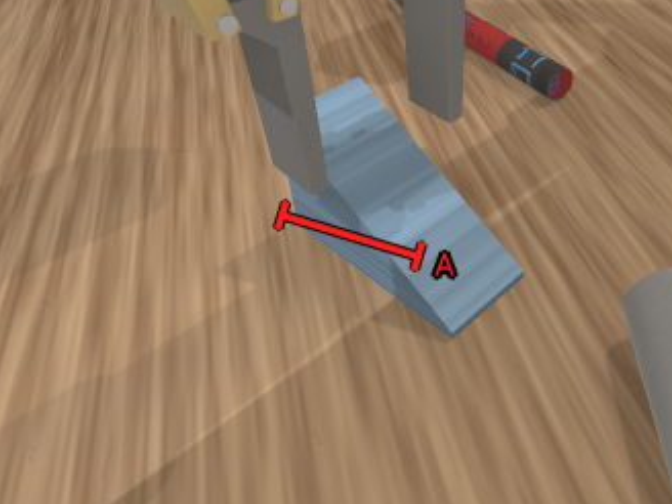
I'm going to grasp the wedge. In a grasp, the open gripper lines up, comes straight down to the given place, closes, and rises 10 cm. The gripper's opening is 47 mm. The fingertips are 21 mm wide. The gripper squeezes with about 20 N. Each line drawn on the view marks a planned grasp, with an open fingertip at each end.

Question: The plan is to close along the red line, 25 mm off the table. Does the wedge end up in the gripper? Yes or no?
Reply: No
